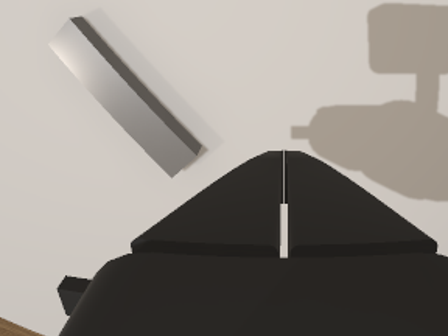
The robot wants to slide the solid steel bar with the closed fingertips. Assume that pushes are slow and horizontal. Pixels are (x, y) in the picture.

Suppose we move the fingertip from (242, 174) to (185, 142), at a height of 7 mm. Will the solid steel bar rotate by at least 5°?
No.
